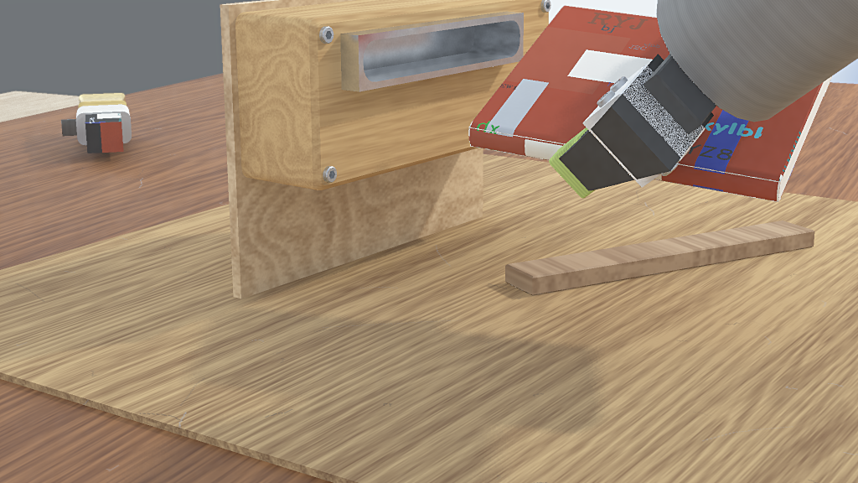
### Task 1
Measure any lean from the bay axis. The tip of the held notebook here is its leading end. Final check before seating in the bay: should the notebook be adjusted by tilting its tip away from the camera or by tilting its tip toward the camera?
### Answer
It should be adjusted by tilting its tip 13° away from the camera.
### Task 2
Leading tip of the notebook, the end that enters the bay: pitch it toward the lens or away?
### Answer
Away
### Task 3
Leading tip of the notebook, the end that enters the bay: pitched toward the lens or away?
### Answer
Toward the lens
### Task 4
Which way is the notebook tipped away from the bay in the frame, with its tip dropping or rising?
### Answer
rising
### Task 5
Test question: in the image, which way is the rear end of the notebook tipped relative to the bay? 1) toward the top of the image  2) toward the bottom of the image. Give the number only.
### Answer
2
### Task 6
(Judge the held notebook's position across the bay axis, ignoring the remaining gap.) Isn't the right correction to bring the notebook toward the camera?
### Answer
No
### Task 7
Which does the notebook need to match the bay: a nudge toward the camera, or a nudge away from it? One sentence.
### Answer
It needs a nudge away from the camera.
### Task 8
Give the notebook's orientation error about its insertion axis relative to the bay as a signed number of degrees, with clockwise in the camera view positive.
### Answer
-21°
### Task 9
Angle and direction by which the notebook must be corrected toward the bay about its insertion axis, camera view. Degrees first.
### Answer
21° clockwise
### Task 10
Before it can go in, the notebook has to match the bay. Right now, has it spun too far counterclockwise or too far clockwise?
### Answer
counterclockwise
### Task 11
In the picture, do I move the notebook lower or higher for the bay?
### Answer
Move it higher in the picture.
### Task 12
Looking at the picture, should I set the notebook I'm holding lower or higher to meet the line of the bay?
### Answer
higher
